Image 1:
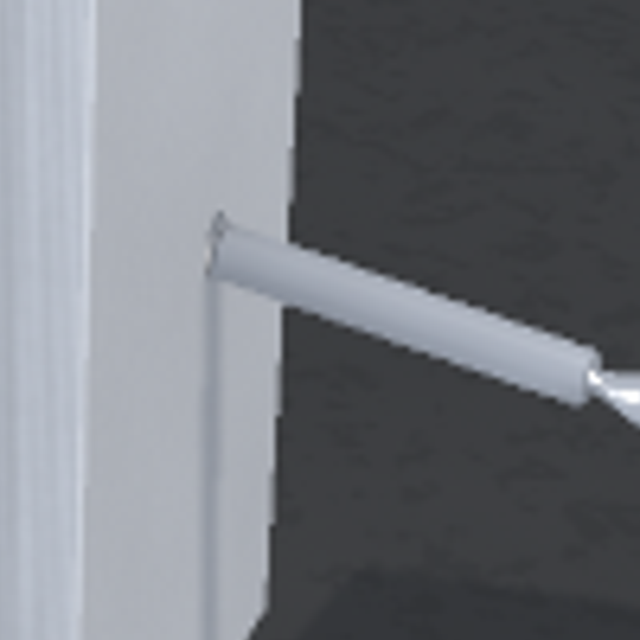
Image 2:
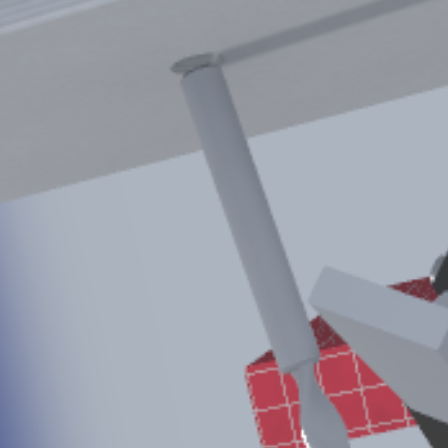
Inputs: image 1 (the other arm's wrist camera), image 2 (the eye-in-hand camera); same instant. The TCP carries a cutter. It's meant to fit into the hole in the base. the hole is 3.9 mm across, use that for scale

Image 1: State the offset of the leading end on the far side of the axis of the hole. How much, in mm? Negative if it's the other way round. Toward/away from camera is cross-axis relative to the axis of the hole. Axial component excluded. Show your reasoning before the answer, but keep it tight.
Image 1: leading end at [218, 249], hole at [215, 246]
Image 2: leading end at [199, 71], hole at [197, 64]
Let g be the gap along the axis, d the offset away from image 1's camera, and s the offset downward in image 1
s ≈ 0.1 mm
In image 1 it looks 0.2 mm out along the axis: 0.97 g + 0.26 d = 0.2
In image 2 it looks 0.6 mm out along the axis: 0.95 g - 0.3 d + 0.06 s = 0.6
Solving: g = 0.4 mm, d = -0.7 mm
So: -0.7

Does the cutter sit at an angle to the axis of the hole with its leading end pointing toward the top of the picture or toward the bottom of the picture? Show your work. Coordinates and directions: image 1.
Leading end at [218, 249]
20 mm back along its center line: [518, 354]
If it were straight, that would be at [530, 303]
The difference has a component of 51.9 px toward the bottom of the picture
At about 16.46 px/mm, that's 51.9 / 16.46 = 3.2 mm
Its tail end leans asin(3.2 / 20) = 9° that way, so its leading end points toward the top of the picture
So: Up

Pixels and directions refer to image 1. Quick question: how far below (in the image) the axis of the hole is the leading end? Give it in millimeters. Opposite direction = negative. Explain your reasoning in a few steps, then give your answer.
Leading end at [218, 249], hole at [215, 246]
Gap along the axis ≈ 0.4 mm
Pushed straight in, it lands at [212, 248]
Its miss has a component of 2.0 px toward the bottom of the picture
Scale that way ≈ 16.13 px/mm
Offset = 2.0 / 16.13 = 0.1 mm
So: +0.1
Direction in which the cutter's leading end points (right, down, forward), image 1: [-0.92, -0.34, 0.17]
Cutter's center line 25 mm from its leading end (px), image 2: [302, 369]
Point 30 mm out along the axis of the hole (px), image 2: [265, 438]
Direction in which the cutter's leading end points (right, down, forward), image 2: [-0.33, -0.94, -0.02]
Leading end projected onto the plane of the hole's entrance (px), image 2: [198, 66]

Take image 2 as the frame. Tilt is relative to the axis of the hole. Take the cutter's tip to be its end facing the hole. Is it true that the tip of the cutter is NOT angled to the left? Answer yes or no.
no

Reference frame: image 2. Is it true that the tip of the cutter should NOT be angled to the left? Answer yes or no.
yes
